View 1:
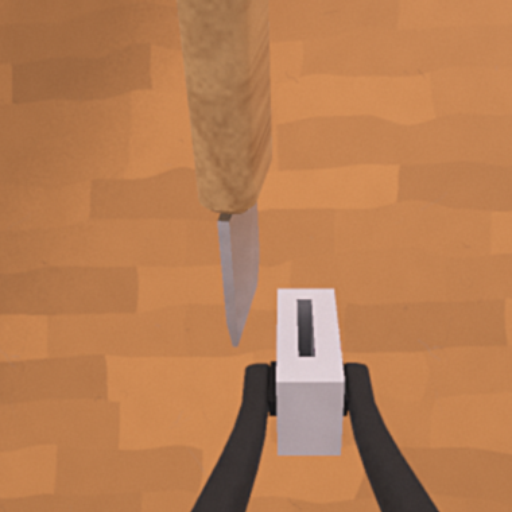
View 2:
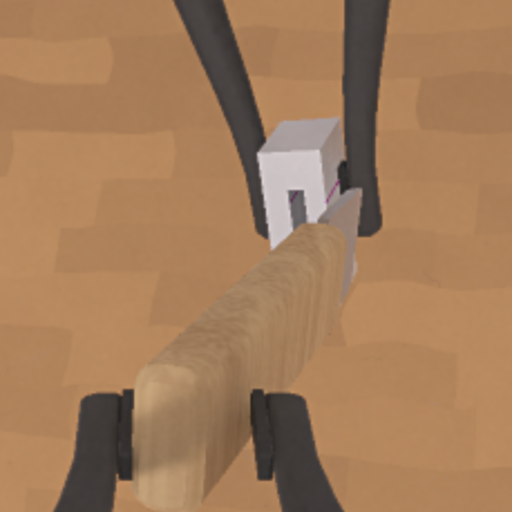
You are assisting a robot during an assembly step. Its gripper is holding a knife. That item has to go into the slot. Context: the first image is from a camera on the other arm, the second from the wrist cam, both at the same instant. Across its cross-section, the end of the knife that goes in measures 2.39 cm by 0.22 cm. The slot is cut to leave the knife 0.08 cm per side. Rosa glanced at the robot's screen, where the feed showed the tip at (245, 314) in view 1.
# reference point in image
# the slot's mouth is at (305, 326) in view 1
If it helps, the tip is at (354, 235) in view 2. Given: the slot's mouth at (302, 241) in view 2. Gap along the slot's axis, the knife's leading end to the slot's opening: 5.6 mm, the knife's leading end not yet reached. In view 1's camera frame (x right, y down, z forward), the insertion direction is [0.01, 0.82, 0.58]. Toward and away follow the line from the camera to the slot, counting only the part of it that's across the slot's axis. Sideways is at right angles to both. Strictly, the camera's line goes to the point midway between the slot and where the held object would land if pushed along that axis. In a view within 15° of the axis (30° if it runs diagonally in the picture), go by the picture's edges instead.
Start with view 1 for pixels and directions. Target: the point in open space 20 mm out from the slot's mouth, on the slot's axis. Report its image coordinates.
(306, 250)
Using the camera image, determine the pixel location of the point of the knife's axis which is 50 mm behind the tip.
(232, 106)
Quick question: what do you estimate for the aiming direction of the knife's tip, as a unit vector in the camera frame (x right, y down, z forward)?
[0.01, 0.70, 0.72]
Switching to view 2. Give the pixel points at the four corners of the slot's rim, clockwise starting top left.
(287, 190), (303, 189), (316, 289), (300, 289)
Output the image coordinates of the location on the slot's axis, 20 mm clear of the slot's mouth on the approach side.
(280, 279)
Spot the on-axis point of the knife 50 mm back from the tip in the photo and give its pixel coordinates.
(295, 300)
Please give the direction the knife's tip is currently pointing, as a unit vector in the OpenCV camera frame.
[0.38, -0.36, 0.85]
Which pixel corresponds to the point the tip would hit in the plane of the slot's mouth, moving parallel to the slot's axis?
(359, 225)
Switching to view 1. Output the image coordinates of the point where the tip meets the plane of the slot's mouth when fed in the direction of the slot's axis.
(246, 334)
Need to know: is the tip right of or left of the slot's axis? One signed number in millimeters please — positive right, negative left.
-14.0
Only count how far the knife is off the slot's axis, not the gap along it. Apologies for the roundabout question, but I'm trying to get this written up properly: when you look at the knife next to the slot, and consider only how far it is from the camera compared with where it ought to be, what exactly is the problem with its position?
It's too close to the camera
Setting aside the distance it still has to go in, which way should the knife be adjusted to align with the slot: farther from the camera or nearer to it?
Farther
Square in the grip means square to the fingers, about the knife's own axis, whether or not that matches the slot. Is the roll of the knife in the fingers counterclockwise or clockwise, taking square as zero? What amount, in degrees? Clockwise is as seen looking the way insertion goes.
Clockwise, 3 deg
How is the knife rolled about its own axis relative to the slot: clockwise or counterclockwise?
Clockwise
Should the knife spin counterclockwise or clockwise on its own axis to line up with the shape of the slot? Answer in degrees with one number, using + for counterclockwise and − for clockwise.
+10
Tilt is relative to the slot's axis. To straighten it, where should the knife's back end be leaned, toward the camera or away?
It should be leaned away from the camera.
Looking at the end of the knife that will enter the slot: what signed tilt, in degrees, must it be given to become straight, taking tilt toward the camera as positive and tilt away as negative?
10°
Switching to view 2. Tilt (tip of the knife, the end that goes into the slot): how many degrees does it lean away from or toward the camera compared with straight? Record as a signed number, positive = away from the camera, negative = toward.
9°
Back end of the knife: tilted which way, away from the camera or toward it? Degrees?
Toward the camera, 9°
